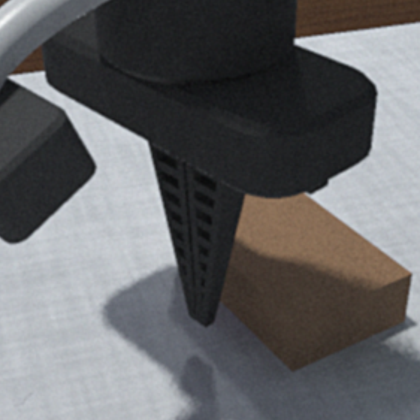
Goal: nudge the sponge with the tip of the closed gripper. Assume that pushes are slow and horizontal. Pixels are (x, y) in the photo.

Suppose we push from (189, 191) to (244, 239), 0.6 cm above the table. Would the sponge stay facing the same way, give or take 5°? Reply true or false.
true
